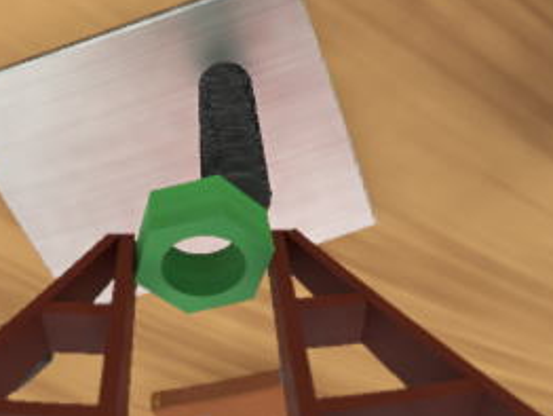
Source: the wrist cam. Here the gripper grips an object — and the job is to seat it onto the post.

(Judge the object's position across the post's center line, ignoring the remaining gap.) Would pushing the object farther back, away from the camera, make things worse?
Yes
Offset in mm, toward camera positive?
-1.3 mm
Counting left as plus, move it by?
-4.1 mm
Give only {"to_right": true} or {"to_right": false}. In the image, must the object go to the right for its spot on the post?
{"to_right": true}
